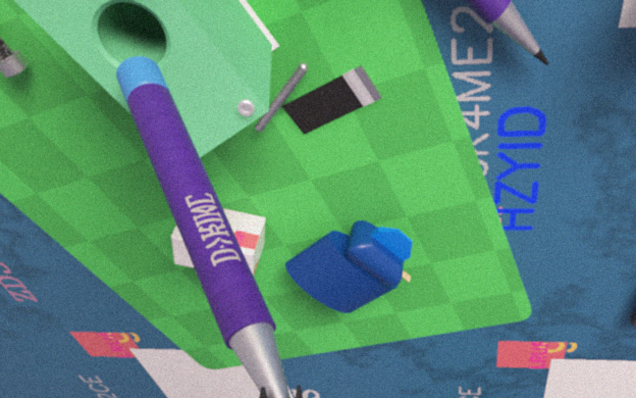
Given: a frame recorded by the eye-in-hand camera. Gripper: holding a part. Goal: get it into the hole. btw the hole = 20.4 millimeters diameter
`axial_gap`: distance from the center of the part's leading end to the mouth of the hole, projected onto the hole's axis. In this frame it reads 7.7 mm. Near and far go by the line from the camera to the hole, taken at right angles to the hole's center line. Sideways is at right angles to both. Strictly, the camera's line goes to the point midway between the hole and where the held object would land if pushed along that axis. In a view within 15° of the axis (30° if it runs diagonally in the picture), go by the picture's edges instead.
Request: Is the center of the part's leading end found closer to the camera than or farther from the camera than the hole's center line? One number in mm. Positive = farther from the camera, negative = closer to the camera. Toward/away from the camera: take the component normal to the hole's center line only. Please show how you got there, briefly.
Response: Leading end at (137, 72), hole at (131, 38)
Gap along the axis ≈ 7.7 mm
Pushed straight in, it lands at (142, 63)
Its miss has a component of 15.9 px farther from the camera
Scale that way ≈ 2.88 px/mm
Offset = 15.9 / 2.88 = 5.5 mm
Answer: 5.5

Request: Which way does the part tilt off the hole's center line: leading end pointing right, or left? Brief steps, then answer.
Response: Leading end at (137, 72)
50 mm back along its center line: (188, 189)
If it were straight, that would be at (102, 151)
The difference has a component of 96.0 px right
At about 4.12 px/mm, that's 96.0 / 4.12 = 23.3 mm
Its back end leans asin(23.3 / 50) = 28° that way, so its leading end points left
Answer: left

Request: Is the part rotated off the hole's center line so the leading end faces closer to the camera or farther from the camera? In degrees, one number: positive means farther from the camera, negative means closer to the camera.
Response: -3

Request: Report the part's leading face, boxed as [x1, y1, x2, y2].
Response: [118, 57, 156, 87]

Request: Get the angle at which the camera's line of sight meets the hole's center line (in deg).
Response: 24°

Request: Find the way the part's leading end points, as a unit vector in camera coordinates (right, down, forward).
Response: [-0.46, -0.81, 0.36]
